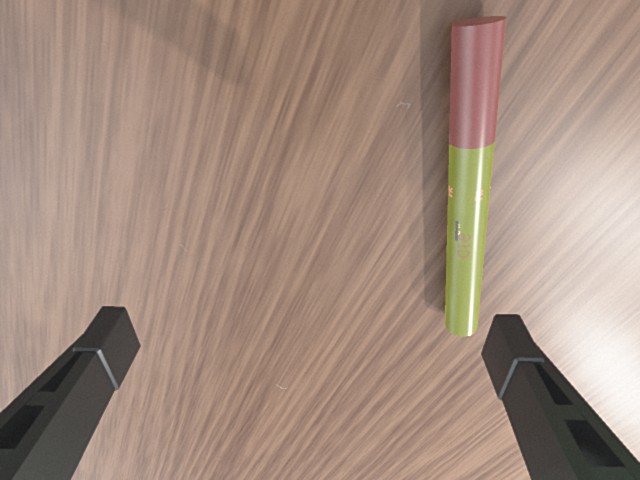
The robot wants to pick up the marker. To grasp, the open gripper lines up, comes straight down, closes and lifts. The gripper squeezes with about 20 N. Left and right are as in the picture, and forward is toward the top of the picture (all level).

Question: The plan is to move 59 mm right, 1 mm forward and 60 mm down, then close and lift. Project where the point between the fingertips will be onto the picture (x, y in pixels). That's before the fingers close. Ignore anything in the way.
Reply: (470, 212)

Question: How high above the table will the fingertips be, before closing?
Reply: 21 mm

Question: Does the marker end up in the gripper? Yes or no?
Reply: No
